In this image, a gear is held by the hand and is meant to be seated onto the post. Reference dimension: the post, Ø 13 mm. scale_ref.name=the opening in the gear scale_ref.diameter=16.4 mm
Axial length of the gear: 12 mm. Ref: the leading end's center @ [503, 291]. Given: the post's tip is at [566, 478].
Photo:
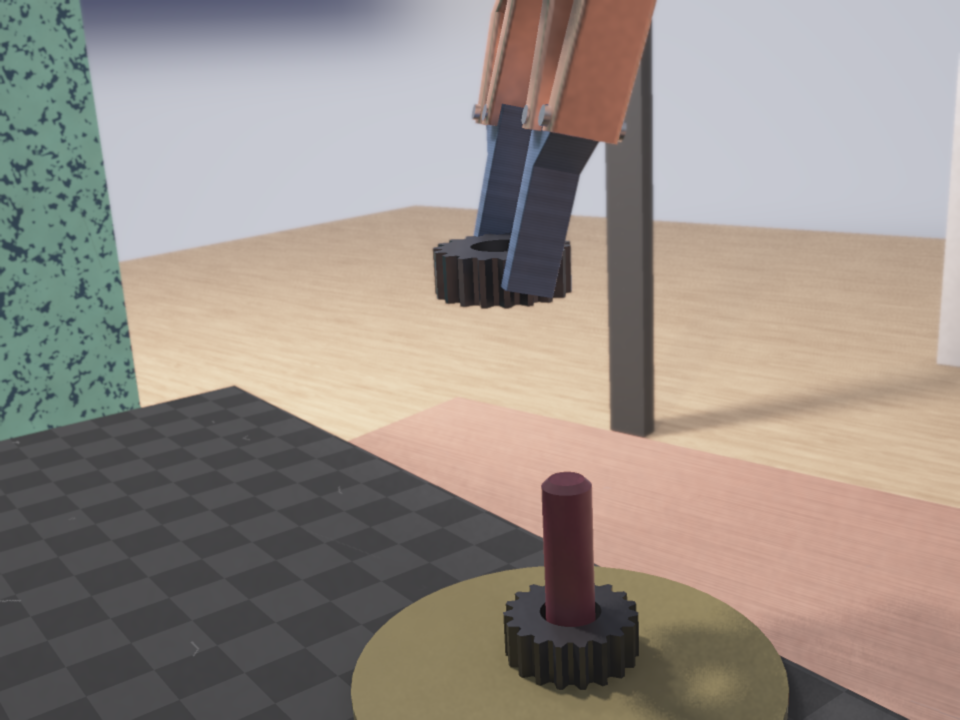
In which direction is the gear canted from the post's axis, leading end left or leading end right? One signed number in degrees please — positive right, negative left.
-1
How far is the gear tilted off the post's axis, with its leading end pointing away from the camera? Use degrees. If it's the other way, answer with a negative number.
1
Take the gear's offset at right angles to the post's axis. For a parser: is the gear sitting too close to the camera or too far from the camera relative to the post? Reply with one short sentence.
It is too far from the camera.
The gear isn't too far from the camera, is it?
Yes, it is.
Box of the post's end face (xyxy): [548, 471, 584, 485]
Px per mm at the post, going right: 3.9
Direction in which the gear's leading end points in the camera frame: [0.04, 0.95, 0.30]
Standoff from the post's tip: 45.3 mm
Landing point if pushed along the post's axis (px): [511, 453]
